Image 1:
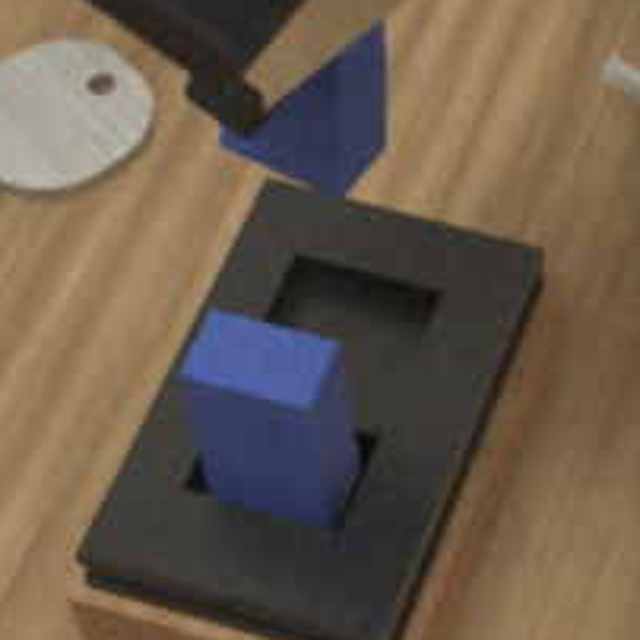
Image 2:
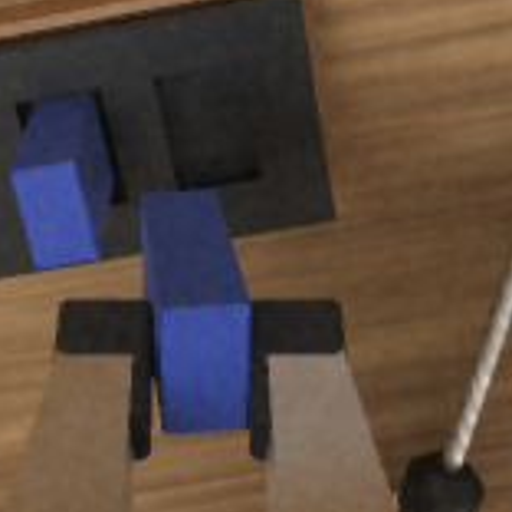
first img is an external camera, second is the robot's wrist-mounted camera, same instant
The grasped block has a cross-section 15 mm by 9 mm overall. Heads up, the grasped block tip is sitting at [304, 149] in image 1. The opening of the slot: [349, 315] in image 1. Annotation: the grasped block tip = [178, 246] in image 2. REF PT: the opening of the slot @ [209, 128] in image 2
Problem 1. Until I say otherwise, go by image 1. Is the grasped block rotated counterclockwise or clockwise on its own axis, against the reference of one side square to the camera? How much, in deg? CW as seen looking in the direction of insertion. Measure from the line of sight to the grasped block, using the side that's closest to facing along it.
Clockwise, 35°
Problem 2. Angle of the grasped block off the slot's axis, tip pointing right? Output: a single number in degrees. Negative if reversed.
-5
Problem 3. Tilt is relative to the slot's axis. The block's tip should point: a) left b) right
b
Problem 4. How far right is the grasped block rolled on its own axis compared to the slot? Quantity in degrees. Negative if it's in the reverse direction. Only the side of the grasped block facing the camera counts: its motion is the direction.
-11
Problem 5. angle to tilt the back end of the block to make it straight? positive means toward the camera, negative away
+5°
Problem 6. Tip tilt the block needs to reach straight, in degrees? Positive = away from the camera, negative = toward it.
+5°
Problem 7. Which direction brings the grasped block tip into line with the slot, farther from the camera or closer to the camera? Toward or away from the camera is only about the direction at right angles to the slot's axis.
Farther
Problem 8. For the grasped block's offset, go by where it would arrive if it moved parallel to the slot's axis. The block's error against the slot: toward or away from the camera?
Toward
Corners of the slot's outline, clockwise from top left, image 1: [295, 253], [443, 291], [405, 380], [253, 339]
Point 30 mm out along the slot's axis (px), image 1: [325, 163]
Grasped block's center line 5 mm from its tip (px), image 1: [302, 116]
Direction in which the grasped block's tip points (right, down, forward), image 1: [-0.07, 0.66, 0.74]
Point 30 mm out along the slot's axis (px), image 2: [210, 214]
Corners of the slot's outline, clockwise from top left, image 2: [153, 77], [241, 61], [263, 178], [178, 193]
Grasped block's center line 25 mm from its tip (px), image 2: [203, 358]
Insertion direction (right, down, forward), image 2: [0.00, -0.39, 0.92]
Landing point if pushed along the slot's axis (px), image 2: [182, 133]
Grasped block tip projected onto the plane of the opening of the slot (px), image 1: [336, 342]
